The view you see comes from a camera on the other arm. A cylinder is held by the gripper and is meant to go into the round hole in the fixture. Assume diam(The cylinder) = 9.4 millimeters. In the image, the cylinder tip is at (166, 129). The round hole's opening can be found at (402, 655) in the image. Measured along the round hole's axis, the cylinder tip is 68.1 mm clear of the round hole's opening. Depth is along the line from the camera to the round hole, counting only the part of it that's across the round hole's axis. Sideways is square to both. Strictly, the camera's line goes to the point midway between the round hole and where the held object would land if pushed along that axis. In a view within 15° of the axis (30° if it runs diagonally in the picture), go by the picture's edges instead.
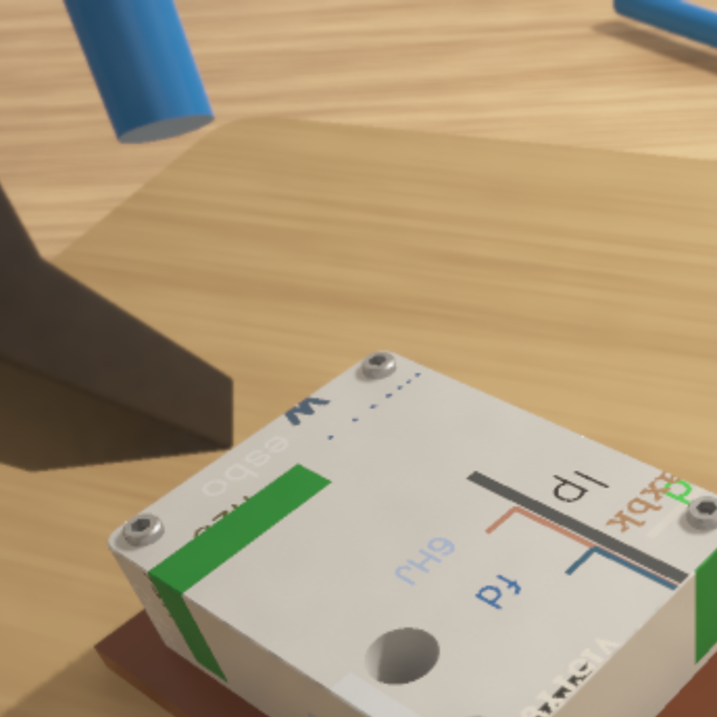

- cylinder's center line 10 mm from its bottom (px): (121, 8)
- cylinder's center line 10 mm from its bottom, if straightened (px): (122, 9)
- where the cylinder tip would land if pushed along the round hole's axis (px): (350, 621)
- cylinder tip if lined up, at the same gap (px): (237, 158)
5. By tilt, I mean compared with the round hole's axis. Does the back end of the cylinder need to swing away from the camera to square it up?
No
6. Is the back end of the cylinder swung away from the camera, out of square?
Yes
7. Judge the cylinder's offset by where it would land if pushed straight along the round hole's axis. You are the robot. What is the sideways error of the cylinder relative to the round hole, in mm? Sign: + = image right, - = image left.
-5.3 mm
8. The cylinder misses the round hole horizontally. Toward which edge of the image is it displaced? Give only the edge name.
left
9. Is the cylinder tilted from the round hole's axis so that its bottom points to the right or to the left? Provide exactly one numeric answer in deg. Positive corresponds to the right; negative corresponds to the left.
1
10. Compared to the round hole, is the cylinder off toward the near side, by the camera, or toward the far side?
Toward the far side, 9.9 mm.
